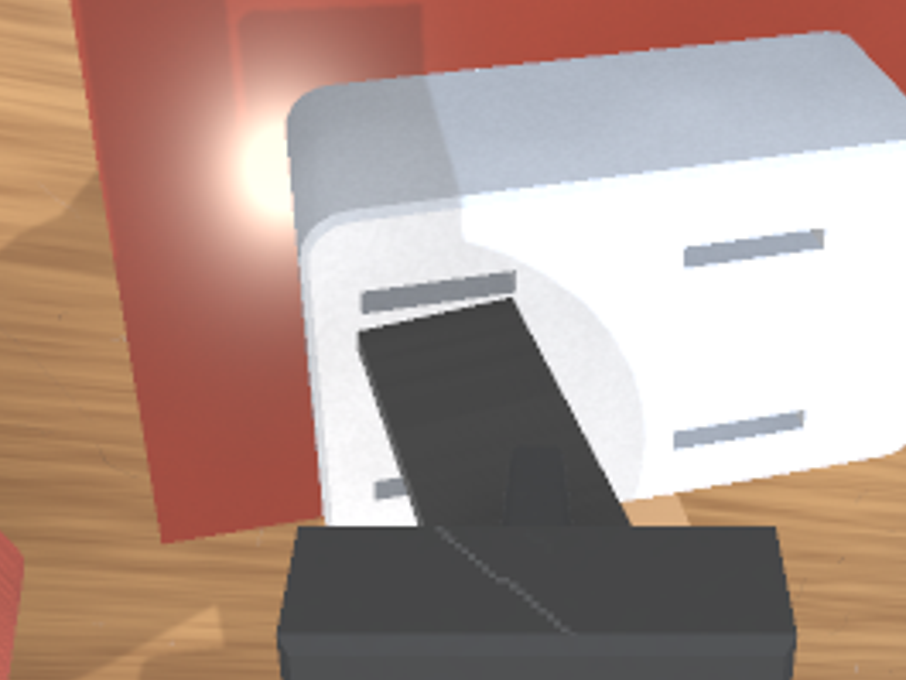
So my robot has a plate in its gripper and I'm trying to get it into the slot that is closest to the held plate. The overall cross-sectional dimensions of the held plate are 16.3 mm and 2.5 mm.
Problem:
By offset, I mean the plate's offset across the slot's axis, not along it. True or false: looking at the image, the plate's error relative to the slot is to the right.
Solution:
False

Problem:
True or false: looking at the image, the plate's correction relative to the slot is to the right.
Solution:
True

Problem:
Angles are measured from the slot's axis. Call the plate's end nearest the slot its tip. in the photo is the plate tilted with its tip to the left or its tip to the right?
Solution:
left

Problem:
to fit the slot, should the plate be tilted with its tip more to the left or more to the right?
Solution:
right

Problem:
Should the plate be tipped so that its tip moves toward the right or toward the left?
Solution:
Its tip should move toward the right.

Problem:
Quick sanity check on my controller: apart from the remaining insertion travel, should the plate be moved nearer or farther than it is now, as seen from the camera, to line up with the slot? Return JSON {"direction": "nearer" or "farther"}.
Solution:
{"direction": "farther"}

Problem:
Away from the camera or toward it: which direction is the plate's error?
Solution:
Toward the camera.

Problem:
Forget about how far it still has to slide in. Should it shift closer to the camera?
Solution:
No
